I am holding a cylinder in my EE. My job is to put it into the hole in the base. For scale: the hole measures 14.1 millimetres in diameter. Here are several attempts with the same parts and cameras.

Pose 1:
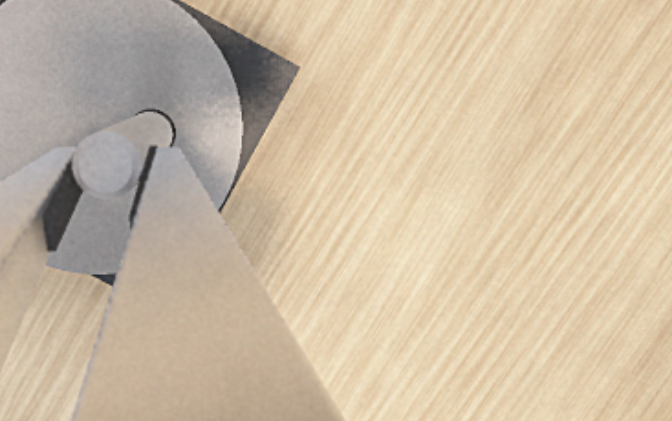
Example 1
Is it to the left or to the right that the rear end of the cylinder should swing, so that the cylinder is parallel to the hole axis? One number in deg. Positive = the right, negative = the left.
0
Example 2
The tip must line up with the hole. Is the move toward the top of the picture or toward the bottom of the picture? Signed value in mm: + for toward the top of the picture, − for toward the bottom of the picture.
0.0

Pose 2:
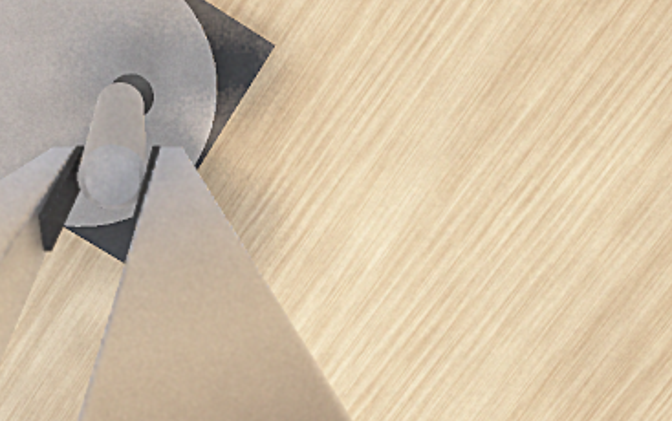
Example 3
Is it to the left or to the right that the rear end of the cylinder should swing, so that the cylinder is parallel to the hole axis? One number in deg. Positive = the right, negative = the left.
-8
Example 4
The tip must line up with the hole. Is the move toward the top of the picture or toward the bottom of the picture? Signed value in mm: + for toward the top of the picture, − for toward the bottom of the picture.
1.5

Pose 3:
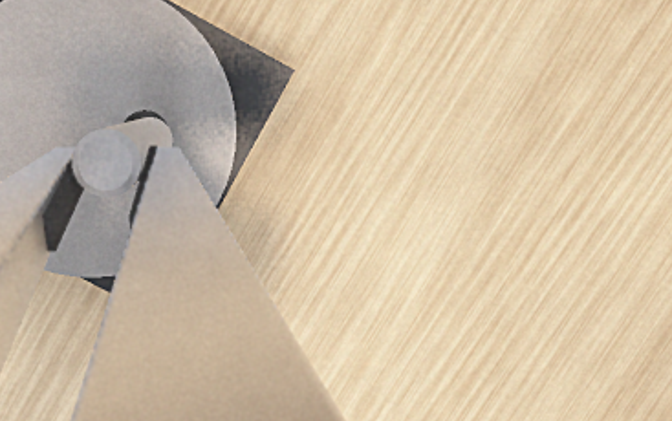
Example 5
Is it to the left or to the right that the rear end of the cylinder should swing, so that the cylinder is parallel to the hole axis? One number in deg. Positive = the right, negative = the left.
0
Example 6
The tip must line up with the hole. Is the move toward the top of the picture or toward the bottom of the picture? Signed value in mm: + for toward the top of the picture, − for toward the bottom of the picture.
1.3

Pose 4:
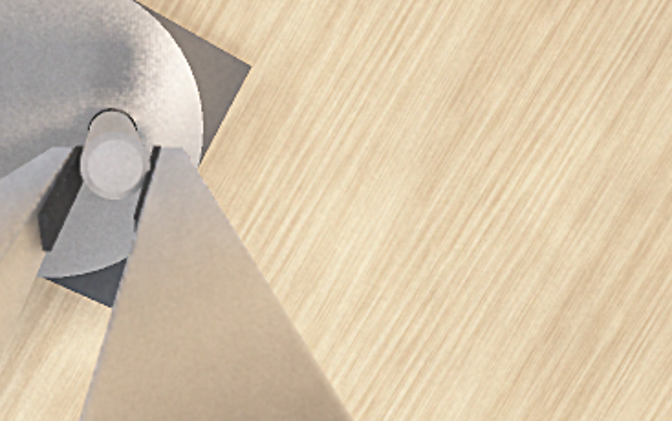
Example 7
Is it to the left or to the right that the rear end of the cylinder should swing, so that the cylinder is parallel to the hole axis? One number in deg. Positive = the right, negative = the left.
0
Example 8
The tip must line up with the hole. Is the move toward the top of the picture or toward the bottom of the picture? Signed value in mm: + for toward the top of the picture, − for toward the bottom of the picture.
0.0

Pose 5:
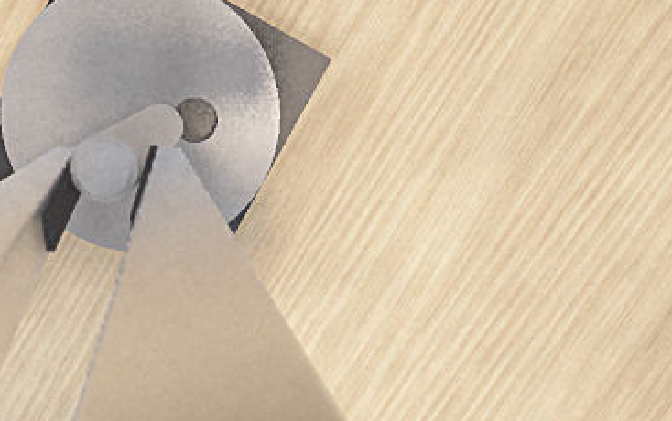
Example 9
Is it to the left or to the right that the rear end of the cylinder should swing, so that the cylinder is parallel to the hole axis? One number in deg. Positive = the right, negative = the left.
3
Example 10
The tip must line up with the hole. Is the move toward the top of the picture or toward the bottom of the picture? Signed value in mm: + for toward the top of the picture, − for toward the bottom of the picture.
0.5

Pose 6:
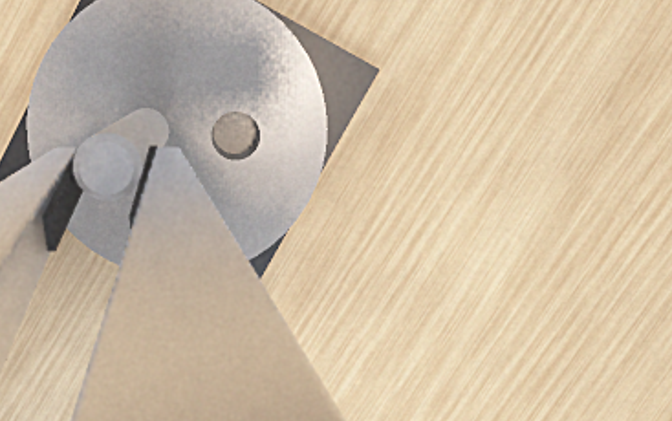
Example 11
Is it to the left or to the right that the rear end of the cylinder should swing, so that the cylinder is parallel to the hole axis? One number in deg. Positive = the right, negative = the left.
-1
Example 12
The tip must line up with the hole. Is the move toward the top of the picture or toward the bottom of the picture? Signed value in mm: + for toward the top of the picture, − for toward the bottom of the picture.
-1.8
